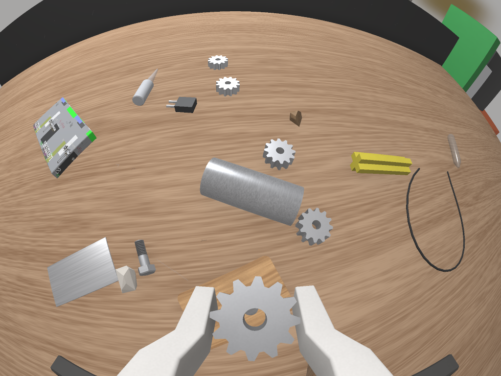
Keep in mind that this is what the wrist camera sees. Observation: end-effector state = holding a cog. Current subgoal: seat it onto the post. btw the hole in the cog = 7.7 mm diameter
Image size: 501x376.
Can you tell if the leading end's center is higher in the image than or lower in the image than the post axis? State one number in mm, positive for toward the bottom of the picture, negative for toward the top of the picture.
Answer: +2
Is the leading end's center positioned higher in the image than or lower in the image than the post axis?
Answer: Lower
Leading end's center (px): (254, 316)
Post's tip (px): (250, 307)
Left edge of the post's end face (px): (242, 307)
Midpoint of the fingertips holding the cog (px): (254, 300)
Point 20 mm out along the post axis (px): (254, 312)
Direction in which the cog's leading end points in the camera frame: [0.02, 0.51, 0.86]
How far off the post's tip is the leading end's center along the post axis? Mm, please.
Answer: Unclear from nearly end-on: about 13 to 24 mm. A look from the side would help.
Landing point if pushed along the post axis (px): (250, 310)
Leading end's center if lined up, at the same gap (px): (254, 312)
